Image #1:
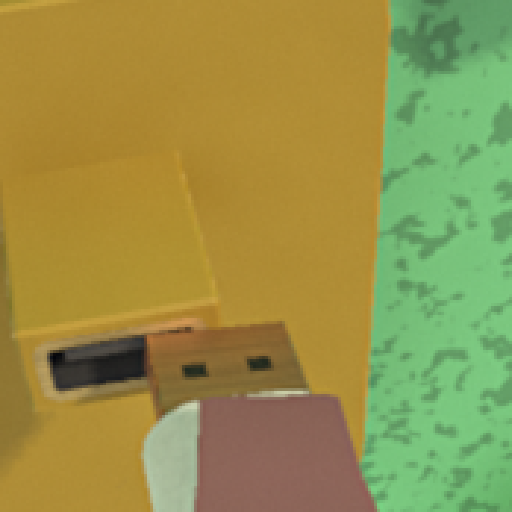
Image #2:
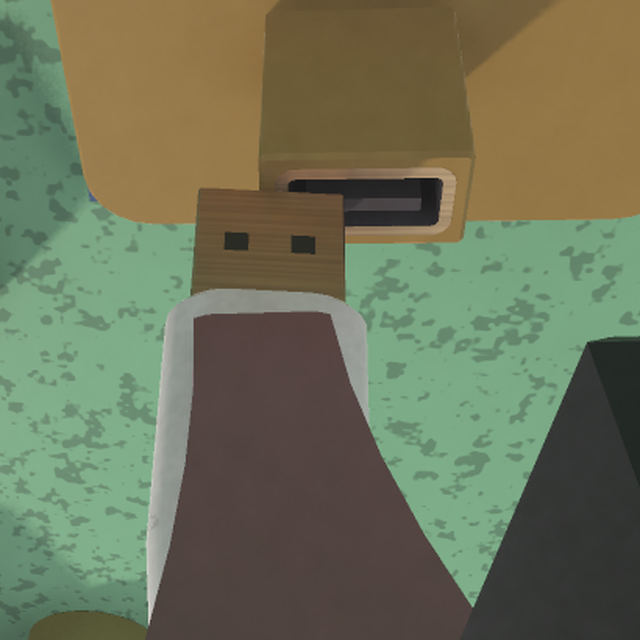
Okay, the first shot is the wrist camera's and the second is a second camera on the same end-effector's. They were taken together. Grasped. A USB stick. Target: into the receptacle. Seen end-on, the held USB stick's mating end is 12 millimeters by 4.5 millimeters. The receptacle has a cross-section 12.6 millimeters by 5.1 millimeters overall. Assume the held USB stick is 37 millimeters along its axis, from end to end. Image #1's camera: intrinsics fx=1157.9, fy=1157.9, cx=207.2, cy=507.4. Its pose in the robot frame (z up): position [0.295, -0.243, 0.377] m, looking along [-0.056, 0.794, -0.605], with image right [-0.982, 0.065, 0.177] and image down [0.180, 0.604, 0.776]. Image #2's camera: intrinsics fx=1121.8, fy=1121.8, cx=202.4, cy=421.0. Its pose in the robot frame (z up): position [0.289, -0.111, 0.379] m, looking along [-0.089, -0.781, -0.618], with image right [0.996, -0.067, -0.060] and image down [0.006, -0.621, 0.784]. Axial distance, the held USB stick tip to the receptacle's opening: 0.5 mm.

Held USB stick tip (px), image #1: (214, 347)
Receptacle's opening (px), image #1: (123, 359)
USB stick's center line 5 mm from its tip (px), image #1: (225, 383)
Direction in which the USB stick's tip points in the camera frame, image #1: [-0.17, -0.69, 0.70]
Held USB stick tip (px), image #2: (269, 207)
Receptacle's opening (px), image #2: (363, 202)
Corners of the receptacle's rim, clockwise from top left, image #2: (287, 179), (444, 177), (437, 225), (288, 226)
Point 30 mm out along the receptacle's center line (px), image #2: (376, 501)
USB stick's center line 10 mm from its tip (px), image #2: (266, 303)
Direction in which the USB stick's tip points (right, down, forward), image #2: [0.05, -0.86, 0.51]
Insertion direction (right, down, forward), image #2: [0.06, -0.78, 0.62]
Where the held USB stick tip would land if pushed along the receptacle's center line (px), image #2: (269, 203)
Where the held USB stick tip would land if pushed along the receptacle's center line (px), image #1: (214, 344)
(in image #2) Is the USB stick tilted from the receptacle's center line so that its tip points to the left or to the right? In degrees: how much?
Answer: 0°
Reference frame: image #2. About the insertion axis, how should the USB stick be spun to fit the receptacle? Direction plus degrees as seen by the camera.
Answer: CCW 5°
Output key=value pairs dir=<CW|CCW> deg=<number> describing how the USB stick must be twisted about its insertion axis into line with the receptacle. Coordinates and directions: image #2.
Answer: dir=CCW deg=5
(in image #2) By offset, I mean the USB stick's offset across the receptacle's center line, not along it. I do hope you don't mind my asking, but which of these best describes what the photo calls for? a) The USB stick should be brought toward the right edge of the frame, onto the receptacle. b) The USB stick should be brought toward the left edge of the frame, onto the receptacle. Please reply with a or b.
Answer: a
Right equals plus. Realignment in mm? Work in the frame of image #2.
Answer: 7.8 mm
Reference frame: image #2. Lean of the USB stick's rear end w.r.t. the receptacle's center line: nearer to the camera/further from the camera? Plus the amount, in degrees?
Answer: 8° further
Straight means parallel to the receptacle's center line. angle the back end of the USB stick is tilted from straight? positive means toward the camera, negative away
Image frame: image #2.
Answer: -8°
